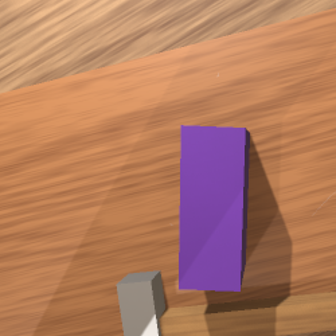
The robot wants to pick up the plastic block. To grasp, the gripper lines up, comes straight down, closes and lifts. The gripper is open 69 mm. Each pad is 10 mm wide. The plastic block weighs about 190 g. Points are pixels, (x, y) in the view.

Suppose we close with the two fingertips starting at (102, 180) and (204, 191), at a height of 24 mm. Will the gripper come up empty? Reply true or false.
true
